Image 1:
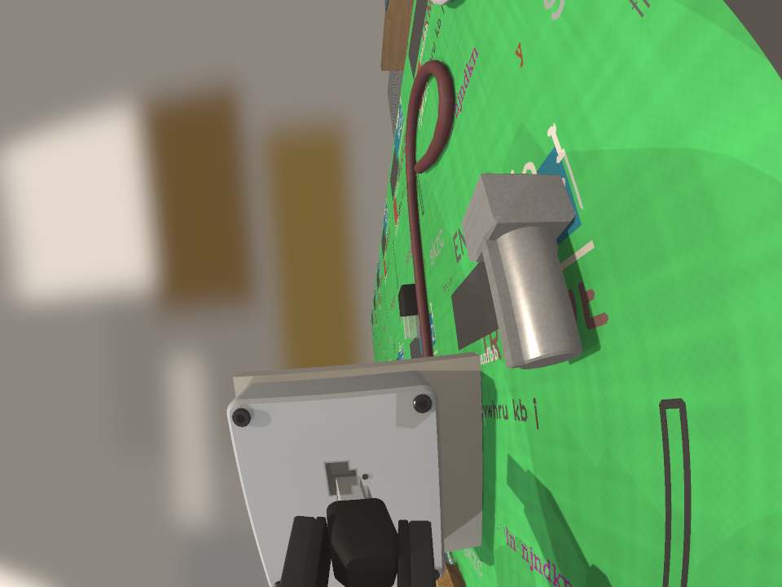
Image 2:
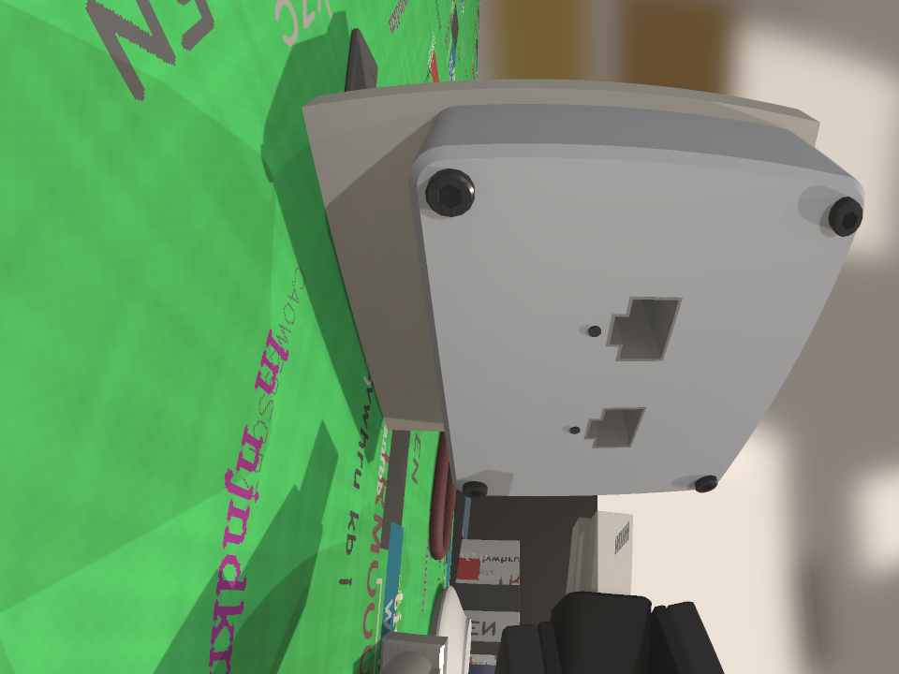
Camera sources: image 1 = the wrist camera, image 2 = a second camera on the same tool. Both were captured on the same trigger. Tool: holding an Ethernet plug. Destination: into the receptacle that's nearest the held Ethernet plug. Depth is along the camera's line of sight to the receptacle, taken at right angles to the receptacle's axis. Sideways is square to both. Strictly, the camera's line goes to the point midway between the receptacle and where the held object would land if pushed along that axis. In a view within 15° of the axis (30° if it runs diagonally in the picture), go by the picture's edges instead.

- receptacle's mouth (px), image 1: x=338, y=478
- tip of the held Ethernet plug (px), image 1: x=348, y=493
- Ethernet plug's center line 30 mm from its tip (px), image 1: x=366, y=559
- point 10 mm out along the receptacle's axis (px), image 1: x=338, y=494
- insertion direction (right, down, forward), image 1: [-0.10, -0.04, 0.99]
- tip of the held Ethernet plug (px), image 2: x=605, y=525
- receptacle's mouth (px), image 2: x=618, y=428
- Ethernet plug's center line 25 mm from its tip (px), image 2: x=594, y=661
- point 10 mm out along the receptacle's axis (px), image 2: x=625, y=472
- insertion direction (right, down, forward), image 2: [0.09, -0.68, 0.73]
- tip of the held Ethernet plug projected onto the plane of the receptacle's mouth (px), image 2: x=596, y=442
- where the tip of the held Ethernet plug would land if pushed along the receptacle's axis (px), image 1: x=348, y=465
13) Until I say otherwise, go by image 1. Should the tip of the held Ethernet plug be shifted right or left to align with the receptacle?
left
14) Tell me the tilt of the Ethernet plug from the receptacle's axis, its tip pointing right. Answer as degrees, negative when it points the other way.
-7
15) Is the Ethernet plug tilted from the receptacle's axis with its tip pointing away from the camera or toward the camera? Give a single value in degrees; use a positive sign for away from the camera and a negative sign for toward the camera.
1
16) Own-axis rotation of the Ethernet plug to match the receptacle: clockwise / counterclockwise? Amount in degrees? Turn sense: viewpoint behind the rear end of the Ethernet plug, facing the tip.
counterclockwise, 5 degrees
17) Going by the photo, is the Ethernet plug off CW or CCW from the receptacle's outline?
It's off 5° CW.
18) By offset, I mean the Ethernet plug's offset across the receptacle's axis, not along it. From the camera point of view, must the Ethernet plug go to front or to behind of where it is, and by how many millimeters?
To behind, 5.2 mm
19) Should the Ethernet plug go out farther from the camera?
Yes
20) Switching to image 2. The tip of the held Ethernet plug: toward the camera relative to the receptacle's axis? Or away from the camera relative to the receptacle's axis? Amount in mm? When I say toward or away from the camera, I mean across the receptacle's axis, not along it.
away, 3.6 mm
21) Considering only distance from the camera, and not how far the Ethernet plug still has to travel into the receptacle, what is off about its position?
It is too far from the camera
